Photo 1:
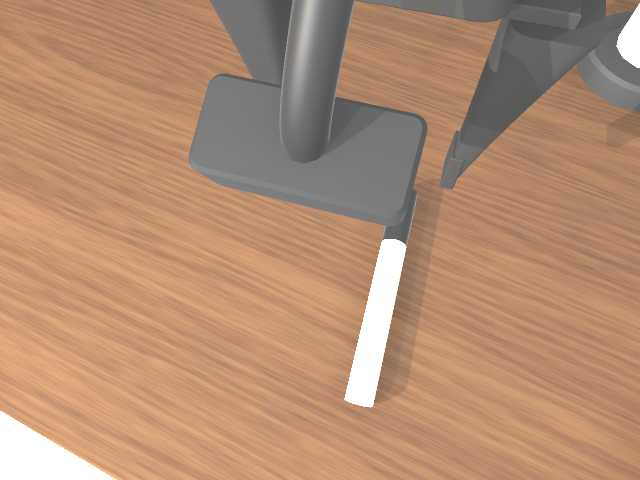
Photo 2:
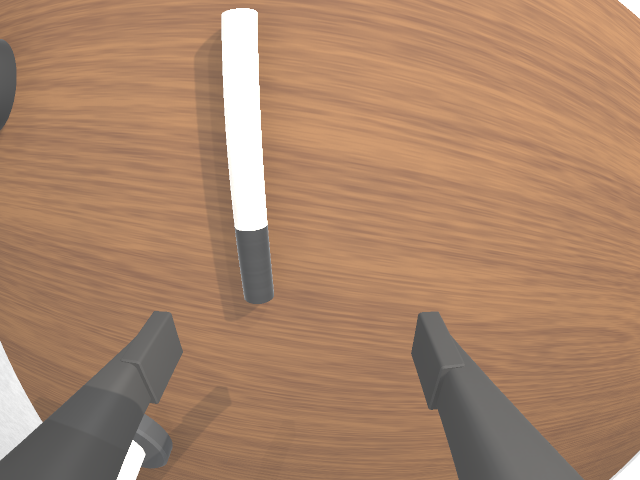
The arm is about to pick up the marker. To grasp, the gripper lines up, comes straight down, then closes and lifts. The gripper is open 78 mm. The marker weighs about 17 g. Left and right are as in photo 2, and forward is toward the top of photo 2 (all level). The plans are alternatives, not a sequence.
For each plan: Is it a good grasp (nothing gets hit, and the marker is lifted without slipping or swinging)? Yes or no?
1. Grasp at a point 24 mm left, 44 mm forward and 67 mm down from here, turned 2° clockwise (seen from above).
Yes
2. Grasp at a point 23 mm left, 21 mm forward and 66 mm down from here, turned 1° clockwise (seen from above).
Yes
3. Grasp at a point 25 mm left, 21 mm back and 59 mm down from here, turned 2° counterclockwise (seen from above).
No
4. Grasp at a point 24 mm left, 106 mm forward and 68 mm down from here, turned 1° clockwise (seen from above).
Yes
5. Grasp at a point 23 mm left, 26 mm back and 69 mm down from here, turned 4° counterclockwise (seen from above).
Yes
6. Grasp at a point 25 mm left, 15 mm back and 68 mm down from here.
Yes
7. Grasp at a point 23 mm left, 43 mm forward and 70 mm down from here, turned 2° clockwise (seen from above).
Yes
